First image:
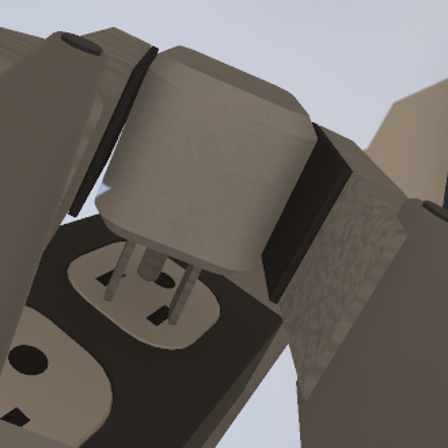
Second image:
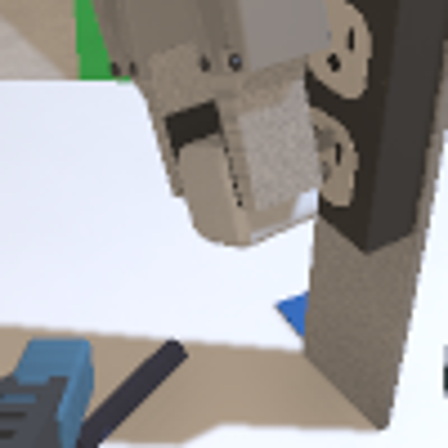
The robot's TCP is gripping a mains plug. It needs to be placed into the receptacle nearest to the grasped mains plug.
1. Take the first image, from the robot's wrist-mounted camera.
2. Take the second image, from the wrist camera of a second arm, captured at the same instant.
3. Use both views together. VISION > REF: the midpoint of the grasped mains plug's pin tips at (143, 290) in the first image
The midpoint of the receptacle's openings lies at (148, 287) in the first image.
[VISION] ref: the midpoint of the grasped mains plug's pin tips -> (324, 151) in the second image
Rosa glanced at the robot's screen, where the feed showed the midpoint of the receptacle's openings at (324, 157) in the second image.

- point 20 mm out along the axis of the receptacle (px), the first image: (190, 204)
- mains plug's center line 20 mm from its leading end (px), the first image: (182, 203)
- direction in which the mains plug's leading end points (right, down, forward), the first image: [-0.40, 0.89, 0.21]
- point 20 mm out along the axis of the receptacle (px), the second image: (274, 176)
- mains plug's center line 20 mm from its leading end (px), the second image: (275, 171)
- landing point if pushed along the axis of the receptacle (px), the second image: (325, 150)
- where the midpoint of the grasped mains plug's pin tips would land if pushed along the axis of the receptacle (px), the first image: (142, 292)
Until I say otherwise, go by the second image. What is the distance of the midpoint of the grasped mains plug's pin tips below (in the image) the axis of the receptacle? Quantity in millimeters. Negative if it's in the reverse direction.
-2
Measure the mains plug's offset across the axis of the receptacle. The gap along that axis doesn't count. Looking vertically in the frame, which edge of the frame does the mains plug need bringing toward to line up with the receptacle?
The bottom edge
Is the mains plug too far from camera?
No
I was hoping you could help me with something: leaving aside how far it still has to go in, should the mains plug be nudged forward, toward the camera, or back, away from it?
back
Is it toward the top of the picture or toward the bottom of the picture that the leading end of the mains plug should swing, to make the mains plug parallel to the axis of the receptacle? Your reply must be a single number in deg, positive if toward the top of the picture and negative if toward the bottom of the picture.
-1
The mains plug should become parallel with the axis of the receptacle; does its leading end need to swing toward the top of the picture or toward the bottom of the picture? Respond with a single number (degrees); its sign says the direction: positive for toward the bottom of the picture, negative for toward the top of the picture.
1
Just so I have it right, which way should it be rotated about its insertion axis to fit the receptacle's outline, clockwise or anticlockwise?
Clockwise
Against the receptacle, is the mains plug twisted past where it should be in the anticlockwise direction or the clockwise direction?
anticlockwise
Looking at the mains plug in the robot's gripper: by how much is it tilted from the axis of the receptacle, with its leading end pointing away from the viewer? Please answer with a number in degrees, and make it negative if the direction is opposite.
2
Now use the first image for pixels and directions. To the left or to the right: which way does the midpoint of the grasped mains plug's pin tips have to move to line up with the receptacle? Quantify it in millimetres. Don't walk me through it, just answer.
1 mm right
